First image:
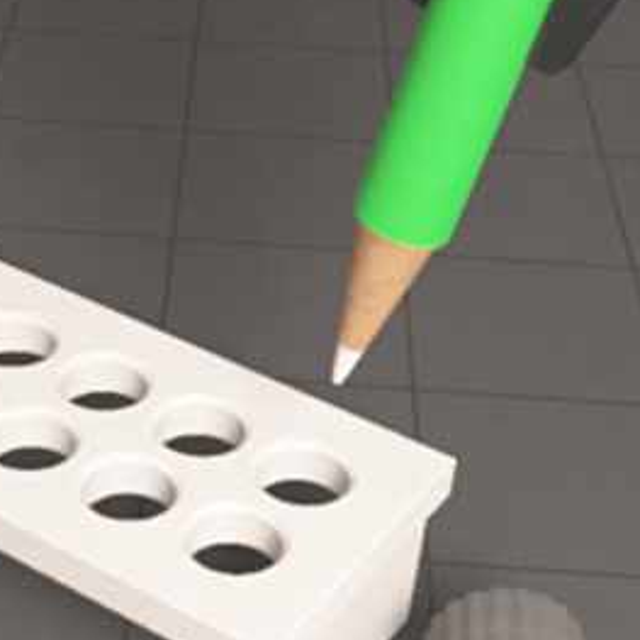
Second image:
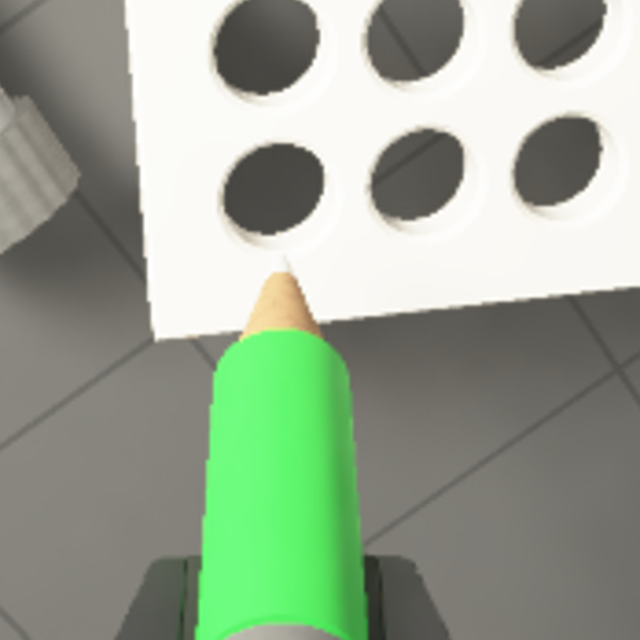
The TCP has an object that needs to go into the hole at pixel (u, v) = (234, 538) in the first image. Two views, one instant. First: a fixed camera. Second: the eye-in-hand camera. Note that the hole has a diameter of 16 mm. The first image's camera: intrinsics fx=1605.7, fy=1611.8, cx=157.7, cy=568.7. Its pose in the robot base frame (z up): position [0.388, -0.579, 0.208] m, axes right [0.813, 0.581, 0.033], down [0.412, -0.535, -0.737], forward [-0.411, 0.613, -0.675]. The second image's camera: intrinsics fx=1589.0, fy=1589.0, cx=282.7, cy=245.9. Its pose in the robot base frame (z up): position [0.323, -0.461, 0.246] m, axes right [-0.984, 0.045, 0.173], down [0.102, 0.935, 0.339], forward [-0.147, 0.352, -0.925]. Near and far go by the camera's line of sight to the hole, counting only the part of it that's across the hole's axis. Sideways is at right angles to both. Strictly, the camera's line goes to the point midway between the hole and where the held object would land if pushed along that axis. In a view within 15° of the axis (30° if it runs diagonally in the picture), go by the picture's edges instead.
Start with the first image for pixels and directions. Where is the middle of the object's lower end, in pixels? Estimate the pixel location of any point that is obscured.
(336, 380)

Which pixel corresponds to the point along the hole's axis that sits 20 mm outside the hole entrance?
(243, 439)

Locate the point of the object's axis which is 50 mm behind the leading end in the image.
(450, 99)

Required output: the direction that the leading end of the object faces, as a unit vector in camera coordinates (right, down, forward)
[-0.25, 0.72, 0.65]

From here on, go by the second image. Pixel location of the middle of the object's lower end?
(281, 258)

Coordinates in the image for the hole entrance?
(273, 52)

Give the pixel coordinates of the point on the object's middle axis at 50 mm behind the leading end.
(282, 492)

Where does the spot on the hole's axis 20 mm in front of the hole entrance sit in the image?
(300, 88)

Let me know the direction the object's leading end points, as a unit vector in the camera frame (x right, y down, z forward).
[0.00, -0.47, 0.88]

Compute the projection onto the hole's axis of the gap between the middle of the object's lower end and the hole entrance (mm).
19.9 mm

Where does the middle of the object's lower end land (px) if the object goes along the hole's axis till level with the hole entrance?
(256, 209)

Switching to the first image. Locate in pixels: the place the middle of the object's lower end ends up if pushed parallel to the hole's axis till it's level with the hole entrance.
(324, 477)

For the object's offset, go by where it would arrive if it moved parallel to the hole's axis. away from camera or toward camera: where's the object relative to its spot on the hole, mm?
away from camera, 18.0 mm

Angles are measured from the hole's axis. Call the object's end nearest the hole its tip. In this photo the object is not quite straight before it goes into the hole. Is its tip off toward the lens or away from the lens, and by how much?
Toward the lens, 2°
